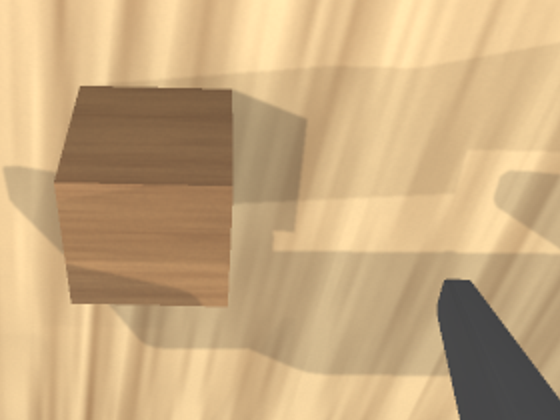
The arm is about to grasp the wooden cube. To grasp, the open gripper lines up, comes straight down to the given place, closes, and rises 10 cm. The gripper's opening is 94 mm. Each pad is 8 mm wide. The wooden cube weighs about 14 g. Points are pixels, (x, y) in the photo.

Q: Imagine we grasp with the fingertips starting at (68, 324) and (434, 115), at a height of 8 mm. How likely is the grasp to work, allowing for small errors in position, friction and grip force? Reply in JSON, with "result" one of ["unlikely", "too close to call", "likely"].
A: {"result": "unlikely"}
